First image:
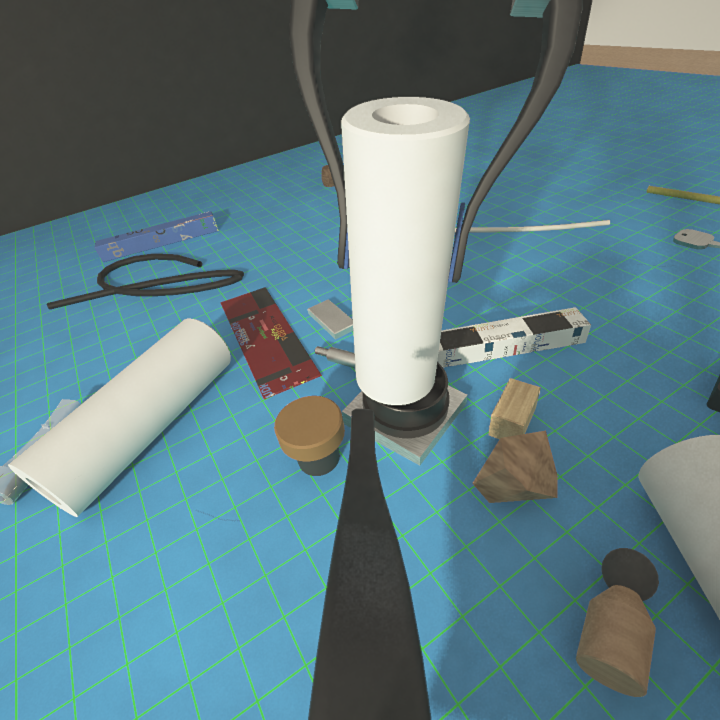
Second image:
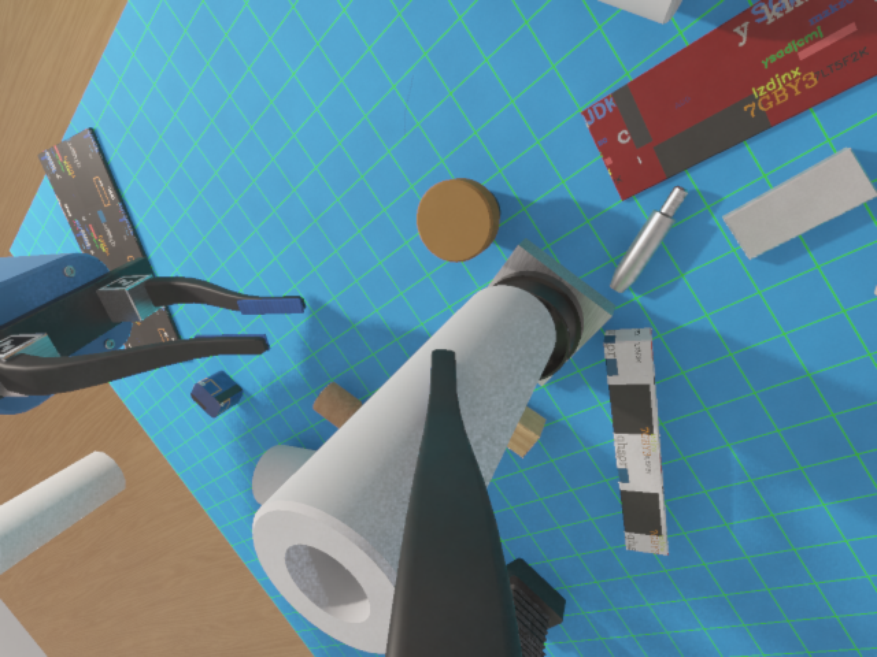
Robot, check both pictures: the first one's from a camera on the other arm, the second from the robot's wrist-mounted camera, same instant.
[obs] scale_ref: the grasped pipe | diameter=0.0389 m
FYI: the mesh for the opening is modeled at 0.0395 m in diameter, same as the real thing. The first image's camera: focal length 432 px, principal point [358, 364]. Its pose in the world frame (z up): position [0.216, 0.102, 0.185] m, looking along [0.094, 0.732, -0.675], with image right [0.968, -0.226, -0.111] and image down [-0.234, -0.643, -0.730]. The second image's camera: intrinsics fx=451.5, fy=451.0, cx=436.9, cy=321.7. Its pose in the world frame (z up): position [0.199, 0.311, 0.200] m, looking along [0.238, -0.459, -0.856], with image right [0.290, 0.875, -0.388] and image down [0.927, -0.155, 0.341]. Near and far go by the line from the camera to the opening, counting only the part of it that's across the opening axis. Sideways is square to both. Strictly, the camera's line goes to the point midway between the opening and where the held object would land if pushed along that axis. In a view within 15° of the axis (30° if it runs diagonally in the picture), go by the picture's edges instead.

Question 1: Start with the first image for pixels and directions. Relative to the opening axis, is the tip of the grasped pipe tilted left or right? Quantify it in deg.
Left, 1°
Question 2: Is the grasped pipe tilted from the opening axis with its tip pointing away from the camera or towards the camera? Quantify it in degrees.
0°
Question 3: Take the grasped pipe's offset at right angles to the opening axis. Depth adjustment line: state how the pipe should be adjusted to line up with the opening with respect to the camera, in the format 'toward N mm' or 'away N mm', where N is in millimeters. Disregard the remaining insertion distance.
away 3.4 mm
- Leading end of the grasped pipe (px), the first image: [395, 374]
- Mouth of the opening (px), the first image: [406, 378]
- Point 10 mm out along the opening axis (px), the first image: [407, 365]
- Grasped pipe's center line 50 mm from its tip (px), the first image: [398, 291]
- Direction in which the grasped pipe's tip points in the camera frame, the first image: [0.04, 0.70, 0.71]
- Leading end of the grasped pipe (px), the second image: [506, 331]
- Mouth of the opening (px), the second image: [518, 338]
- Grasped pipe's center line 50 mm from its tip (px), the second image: [458, 399]
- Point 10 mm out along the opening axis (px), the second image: [511, 348]
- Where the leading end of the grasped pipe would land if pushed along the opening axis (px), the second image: [511, 324]
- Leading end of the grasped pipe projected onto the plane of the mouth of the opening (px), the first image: [395, 383]
